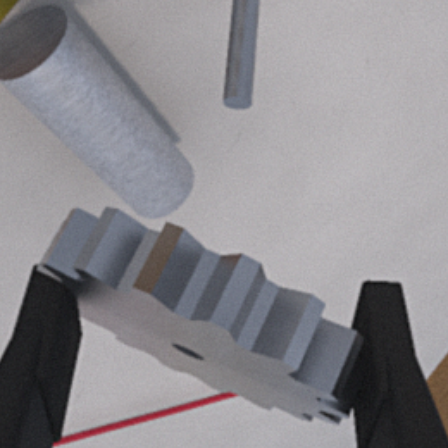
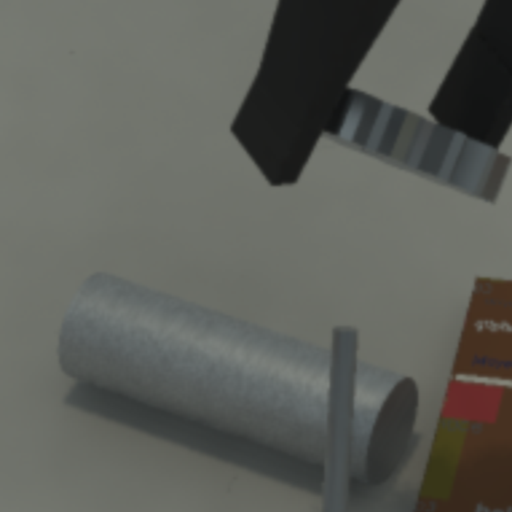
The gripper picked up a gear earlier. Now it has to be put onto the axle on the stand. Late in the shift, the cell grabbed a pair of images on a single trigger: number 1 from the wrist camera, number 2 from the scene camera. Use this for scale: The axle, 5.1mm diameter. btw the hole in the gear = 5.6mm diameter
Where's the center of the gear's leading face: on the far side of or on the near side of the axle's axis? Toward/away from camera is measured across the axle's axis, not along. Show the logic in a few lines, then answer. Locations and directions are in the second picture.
The second picture: leading end at (370, 153), axle at (345, 328)
The first picture: leading end at (213, 299), axle at (237, 103)
Let g be the gap along the axis, d the offset away from the second picture's camera, and s the offset to the right in the second picture
s ≈ 2.9 mm
In the second picture it looks 34.4 mm out along the axis: 0.98 g + 0.19 d = 34.4
In the first picture it looks -1.0 mm across the axis (right is positive): -0.66 d - 0.75 s = -1.0
Solving: g = 35.4 mm, d = -1.8 mm
Answer: near side
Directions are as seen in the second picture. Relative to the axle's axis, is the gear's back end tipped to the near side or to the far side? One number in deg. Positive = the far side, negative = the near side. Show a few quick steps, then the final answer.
If it were straight, the gear would be seen about 82° from end-on
It's seen about 92° from end-on
Its back end leans 92 - 82 = 10° to the far side, so its leading end points to the near side
Answer: 10
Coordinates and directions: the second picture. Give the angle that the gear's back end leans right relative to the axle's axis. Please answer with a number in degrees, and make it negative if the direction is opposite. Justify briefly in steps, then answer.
Leading end at (370, 153)
10 mm back along its center line: (389, 105)
If it were straight, that would be at (373, 102)
The difference has a component of 16.4 px right
At about 5.12 px/mm, that's 16.4 / 5.12 = 3.2 mm
Its back end leans asin(3.2 / 10) = 19° that way, so its leading end points left
Answer: 19
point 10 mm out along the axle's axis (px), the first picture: (232, 156)
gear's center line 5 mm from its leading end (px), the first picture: (199, 327)
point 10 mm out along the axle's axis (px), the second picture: (348, 278)
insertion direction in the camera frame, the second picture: [-0.06, 0.98, 0.20]
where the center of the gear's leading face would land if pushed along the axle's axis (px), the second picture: (360, 331)
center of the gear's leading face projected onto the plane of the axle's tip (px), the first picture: (232, 94)
